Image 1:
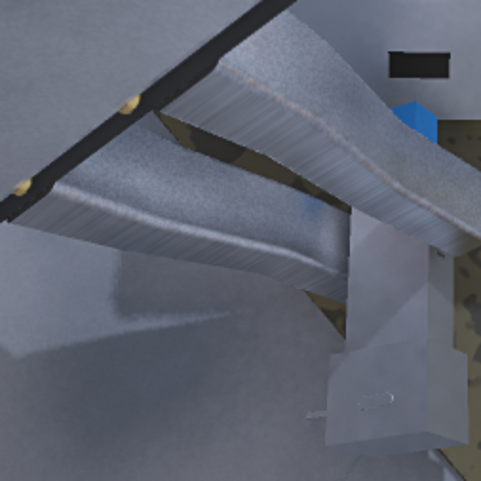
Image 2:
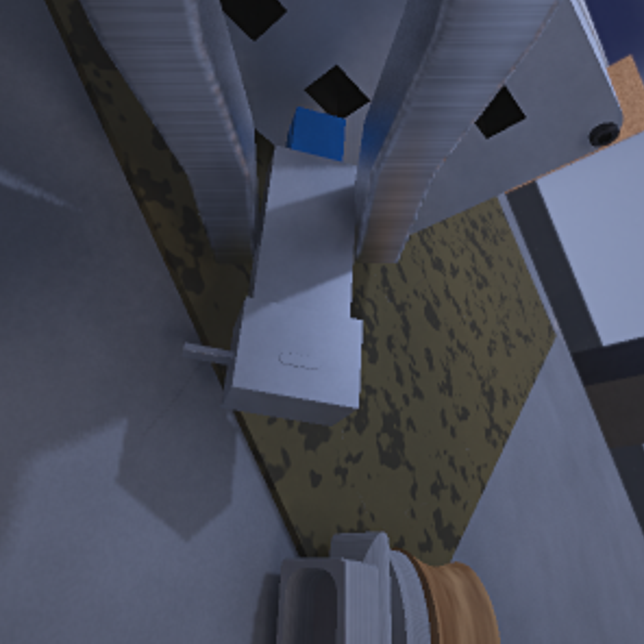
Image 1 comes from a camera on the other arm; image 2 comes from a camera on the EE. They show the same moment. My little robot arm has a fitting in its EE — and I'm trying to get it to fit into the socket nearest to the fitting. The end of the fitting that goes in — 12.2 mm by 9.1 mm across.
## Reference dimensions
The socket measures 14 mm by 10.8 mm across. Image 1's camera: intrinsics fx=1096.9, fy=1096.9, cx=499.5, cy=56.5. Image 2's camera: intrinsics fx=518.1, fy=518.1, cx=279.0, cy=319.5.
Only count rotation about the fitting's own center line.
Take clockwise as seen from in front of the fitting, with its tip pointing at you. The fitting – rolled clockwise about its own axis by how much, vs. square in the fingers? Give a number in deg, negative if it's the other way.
-14
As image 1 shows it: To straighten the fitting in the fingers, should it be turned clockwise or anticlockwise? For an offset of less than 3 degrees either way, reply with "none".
anticlockwise
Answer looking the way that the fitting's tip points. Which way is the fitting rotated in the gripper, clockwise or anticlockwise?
clockwise
